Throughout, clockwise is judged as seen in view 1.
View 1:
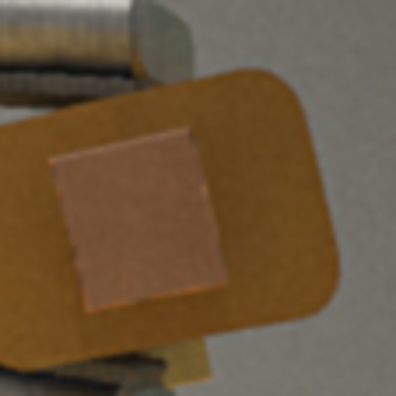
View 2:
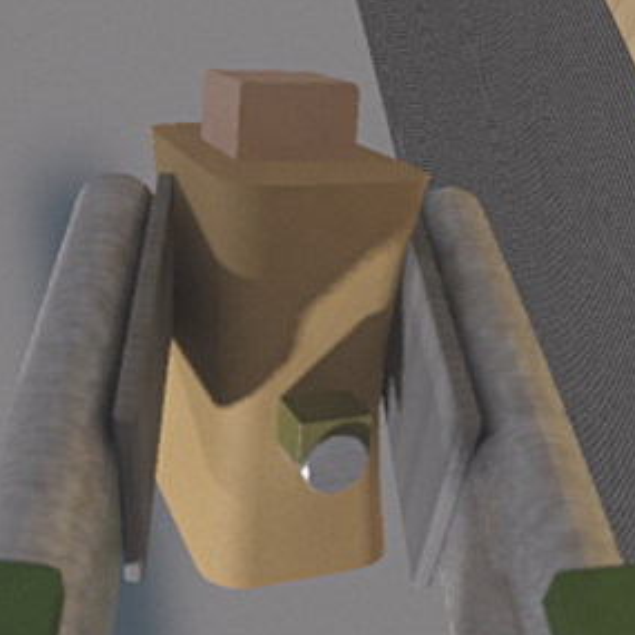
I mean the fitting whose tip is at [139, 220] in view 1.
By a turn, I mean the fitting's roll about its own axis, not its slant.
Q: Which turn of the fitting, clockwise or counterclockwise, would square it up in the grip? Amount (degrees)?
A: 17.8° clockwise
